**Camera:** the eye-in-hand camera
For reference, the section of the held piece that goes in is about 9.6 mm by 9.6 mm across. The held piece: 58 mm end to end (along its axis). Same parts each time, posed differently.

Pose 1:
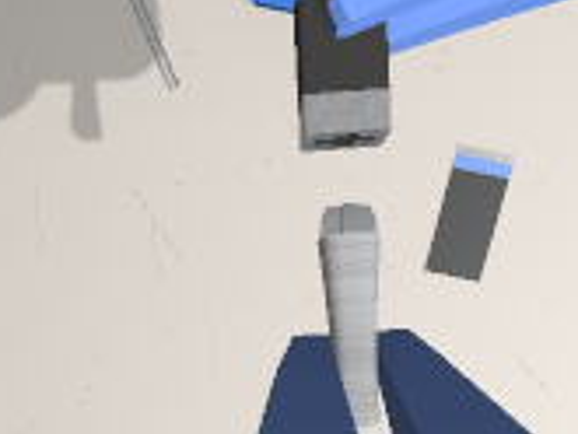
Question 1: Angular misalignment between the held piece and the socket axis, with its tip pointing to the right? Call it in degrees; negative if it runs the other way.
0
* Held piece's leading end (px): [346, 206]
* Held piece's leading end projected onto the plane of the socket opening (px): [343, 140]
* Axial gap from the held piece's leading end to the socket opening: 11.5 mm

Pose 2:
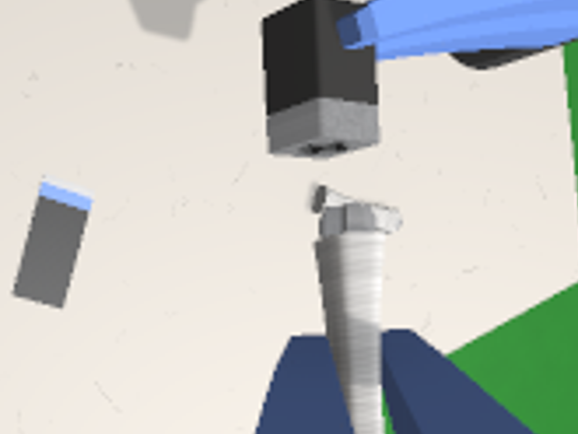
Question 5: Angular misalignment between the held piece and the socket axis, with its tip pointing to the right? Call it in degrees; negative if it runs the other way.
0
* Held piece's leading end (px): [346, 206]
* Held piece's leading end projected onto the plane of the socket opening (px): [343, 142]
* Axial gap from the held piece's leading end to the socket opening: 11.2 mm

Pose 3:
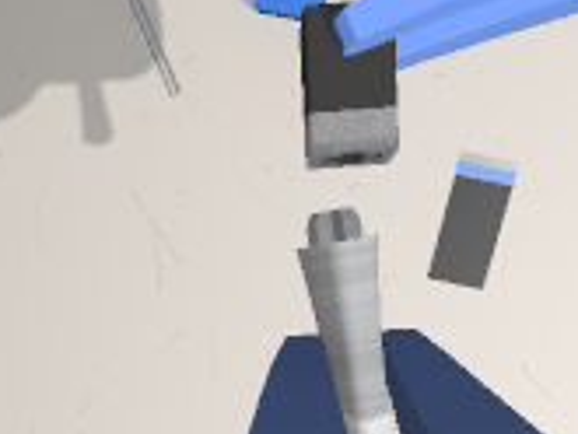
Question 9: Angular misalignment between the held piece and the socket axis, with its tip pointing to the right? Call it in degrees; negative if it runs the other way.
-6
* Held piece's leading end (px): [331, 210]
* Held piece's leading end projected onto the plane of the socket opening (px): [329, 161]
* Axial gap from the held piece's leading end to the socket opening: 8.6 mm

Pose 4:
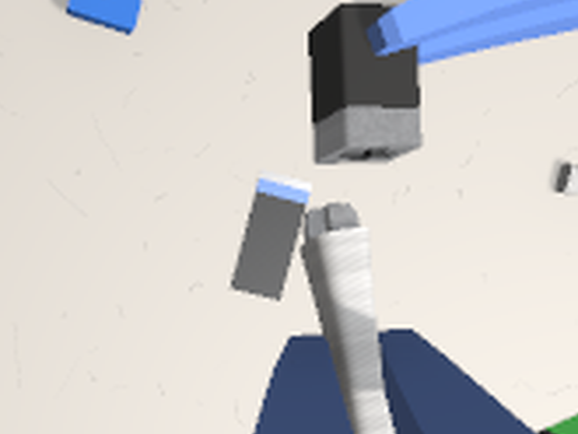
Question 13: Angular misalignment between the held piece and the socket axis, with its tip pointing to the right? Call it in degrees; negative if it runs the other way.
-7
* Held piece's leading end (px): [327, 207]
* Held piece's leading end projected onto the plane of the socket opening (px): [325, 155]
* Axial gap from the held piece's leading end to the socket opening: 9.3 mm

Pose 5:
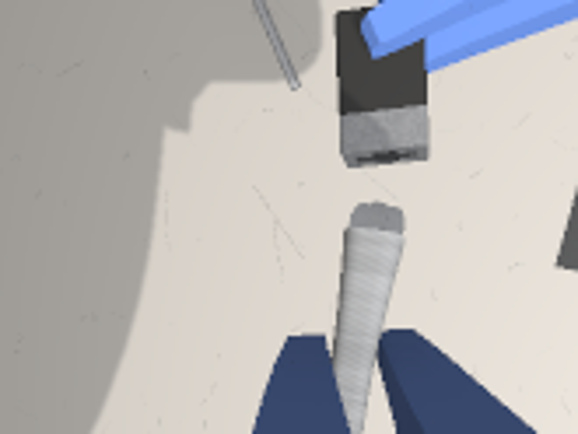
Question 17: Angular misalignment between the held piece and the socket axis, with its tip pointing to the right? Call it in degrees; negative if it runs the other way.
12
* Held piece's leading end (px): [380, 206]
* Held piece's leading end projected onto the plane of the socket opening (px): [378, 156]
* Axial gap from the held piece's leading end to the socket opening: 8.8 mm

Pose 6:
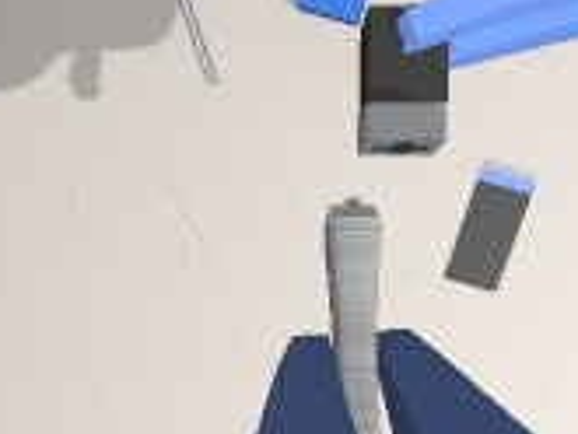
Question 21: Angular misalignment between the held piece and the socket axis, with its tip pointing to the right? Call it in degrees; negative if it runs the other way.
-2
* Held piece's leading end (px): [351, 207]
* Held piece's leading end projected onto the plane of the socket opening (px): [353, 142]
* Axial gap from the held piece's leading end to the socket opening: 11.8 mm

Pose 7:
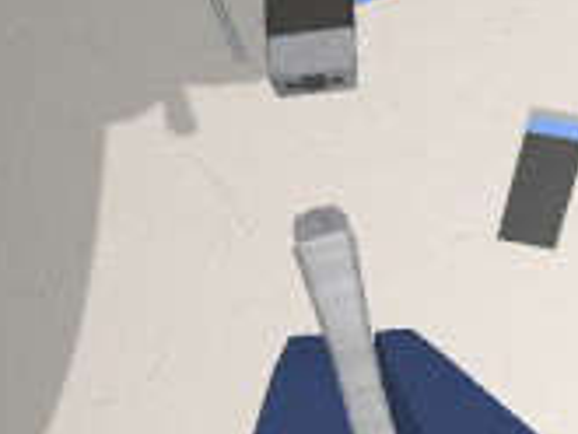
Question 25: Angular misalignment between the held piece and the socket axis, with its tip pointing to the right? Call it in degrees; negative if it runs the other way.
-12
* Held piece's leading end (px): [316, 211]
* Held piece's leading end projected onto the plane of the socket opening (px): [309, 80]
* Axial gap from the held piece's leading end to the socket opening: 22.8 mm

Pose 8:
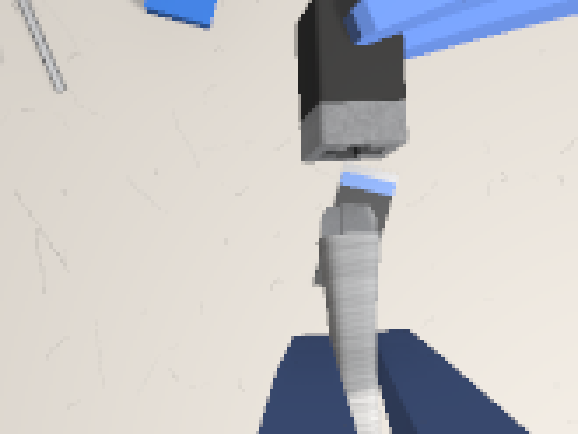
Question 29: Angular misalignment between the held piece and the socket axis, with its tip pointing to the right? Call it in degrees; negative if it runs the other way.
0
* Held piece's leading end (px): [346, 206]
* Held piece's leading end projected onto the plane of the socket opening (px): [344, 157]
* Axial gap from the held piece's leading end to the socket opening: 8.6 mm
